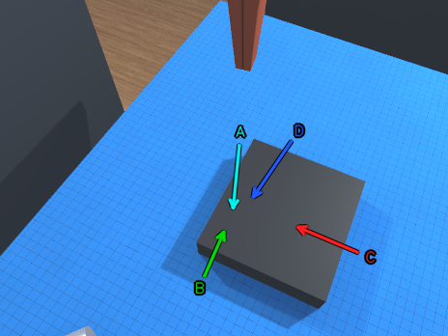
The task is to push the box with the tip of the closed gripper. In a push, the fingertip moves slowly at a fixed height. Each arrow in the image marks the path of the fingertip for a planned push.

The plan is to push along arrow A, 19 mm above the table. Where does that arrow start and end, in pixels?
From (239, 145) to (233, 207)

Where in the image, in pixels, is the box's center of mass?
(283, 216)

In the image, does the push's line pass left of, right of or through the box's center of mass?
Left of it

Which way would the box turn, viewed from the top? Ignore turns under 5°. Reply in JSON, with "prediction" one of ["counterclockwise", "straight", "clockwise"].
{"prediction": "counterclockwise"}
